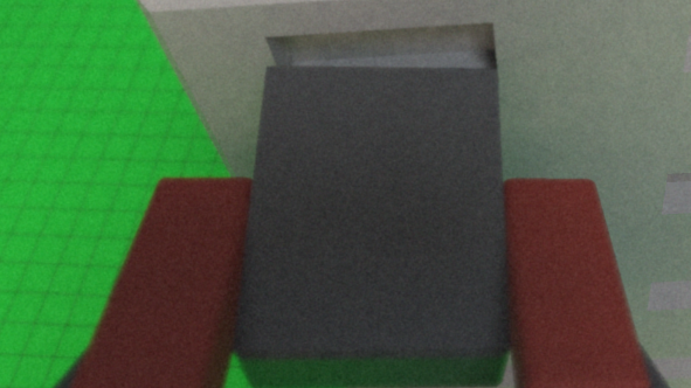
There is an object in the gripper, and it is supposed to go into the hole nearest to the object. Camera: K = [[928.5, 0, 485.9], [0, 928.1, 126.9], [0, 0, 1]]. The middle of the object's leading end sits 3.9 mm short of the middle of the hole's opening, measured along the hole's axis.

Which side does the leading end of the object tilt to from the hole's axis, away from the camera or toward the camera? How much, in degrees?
4° toward

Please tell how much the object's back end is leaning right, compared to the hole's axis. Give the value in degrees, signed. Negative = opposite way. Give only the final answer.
1

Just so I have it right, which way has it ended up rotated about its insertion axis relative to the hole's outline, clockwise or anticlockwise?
Clockwise

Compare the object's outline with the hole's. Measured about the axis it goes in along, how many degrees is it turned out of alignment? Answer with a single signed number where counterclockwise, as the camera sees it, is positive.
-8 degrees

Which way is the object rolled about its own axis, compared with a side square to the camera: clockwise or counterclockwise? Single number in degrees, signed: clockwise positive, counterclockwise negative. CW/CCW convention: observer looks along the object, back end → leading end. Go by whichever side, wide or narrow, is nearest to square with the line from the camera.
-3

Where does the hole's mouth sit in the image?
(386, 61)

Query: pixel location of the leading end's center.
(384, 90)

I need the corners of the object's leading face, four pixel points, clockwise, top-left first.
(273, 65), (491, 68), (486, 112), (283, 110)

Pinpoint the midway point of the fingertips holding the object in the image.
(380, 206)

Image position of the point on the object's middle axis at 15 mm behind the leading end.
(379, 224)

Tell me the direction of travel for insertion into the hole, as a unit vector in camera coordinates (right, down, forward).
[-0.02, -0.80, 0.59]

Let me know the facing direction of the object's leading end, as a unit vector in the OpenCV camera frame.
[-0.03, -0.84, 0.54]

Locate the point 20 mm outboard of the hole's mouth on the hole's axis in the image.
(376, 230)

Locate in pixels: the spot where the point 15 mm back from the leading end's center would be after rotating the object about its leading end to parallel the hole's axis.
(376, 219)

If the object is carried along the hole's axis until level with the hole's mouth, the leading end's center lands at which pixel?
(386, 60)
